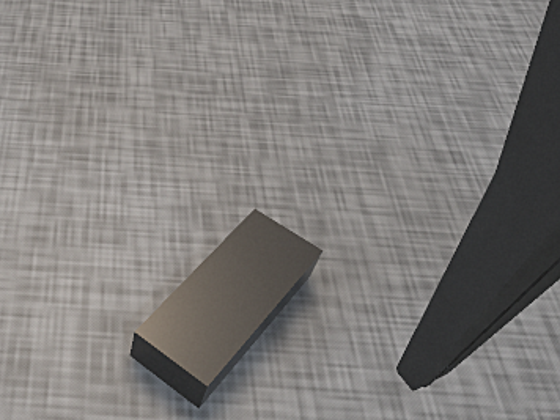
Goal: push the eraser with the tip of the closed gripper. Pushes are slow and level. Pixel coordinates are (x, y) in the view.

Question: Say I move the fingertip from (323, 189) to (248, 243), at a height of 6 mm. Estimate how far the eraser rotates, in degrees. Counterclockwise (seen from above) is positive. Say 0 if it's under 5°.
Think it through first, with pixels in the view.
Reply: In the view, it goes mostly left.
The center of mass is at (228, 301).
The push's line passes above the center of mass.
Pushing left, above the center of mass, turns it counterclockwise.
Answer: 7
